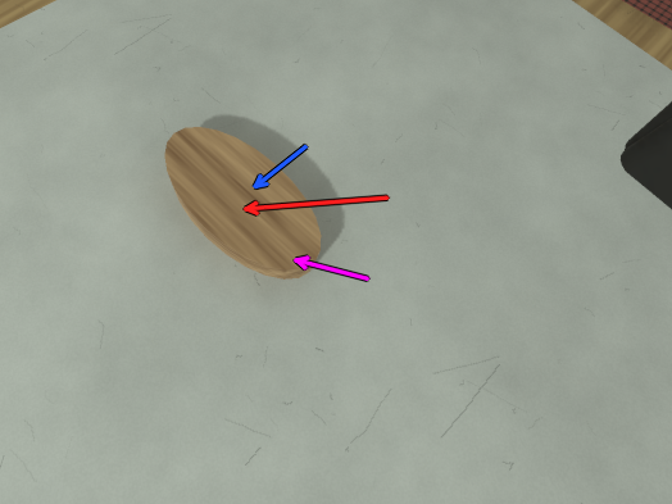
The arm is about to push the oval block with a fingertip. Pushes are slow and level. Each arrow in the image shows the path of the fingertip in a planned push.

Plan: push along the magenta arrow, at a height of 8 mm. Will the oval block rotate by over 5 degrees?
Yes
